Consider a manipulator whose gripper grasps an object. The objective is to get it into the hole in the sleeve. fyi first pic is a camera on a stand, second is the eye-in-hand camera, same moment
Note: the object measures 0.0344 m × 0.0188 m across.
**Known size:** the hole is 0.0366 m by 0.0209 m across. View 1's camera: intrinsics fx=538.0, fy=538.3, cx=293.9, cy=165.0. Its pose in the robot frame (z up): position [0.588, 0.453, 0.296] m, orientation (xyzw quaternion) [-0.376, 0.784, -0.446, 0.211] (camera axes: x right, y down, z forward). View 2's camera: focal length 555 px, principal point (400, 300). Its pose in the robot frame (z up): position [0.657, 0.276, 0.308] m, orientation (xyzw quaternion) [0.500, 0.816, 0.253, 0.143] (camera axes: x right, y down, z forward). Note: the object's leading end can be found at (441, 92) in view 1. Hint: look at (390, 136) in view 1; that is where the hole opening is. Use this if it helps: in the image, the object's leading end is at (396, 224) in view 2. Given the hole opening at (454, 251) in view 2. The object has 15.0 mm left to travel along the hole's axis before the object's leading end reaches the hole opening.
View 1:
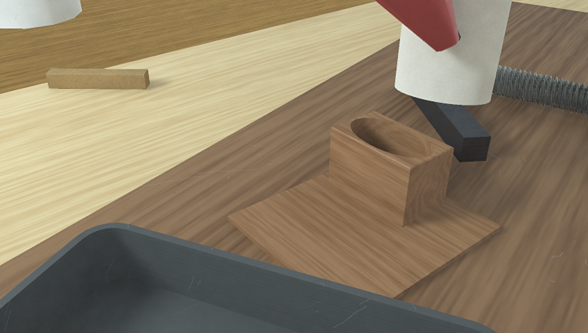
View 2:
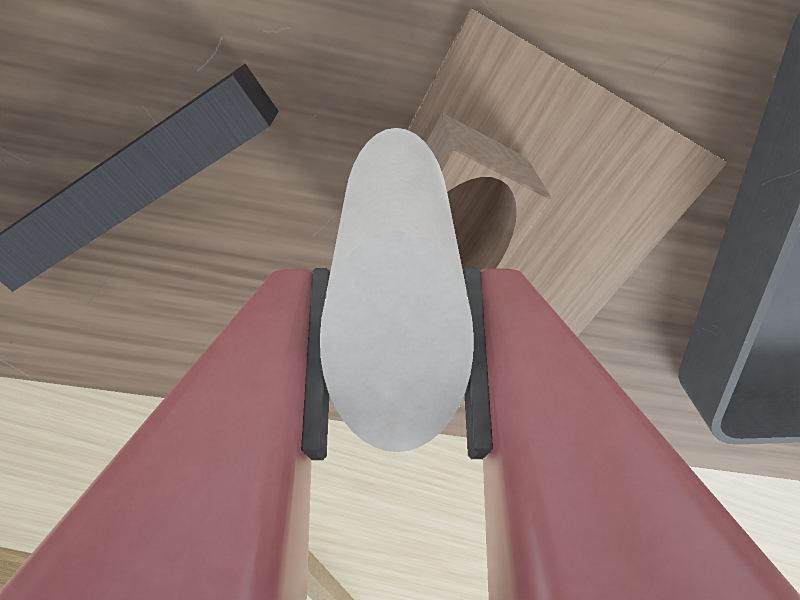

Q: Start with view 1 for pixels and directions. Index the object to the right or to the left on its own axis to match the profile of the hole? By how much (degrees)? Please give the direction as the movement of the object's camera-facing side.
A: 27° left
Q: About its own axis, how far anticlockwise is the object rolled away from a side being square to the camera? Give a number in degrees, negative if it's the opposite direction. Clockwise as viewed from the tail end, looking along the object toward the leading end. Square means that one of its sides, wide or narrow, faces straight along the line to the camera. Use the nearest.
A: -7
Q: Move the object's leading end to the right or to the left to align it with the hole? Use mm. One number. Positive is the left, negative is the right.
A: 16
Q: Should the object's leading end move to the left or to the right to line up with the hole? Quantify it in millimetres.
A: 16 mm left
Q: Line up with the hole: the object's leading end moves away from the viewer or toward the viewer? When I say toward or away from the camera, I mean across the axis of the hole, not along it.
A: Toward
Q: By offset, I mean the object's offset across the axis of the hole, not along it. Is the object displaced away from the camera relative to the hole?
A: Yes
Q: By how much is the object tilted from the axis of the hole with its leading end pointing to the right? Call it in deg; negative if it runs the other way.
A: 0
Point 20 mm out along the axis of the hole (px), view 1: (396, 85)
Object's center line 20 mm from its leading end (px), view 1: (450, 38)
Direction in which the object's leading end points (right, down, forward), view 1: [-0.01, 0.86, 0.51]
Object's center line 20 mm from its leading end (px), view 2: (396, 282)
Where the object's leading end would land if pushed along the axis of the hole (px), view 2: (395, 191)
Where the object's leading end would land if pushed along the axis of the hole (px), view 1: (435, 129)
